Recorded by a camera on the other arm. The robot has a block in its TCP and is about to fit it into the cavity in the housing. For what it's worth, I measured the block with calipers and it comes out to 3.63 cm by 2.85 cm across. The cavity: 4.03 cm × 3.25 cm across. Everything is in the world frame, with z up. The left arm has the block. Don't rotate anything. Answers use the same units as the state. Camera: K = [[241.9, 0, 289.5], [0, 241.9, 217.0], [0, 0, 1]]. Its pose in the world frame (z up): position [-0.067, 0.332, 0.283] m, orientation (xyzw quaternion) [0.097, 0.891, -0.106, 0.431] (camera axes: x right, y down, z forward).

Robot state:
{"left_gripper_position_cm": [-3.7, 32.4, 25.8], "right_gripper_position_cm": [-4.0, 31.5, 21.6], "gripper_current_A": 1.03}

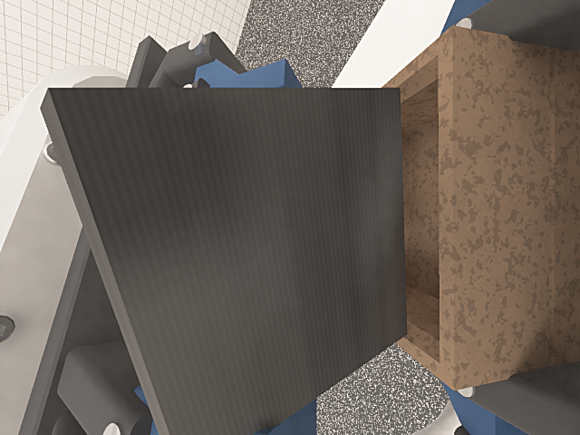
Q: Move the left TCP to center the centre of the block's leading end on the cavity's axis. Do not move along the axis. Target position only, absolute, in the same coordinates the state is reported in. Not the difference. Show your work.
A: Now at [-3.7, 32.4, 25.8]
Move by [0.3, -0.1, -0.2]
x: -3.7 + 0.3 = -3.4
y: 32.4 - 0.1 = 32.3
z: 25.8 - 0.2 = 25.6
=> [-3.4, 32.3, 25.6]
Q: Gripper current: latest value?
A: 1.03 A
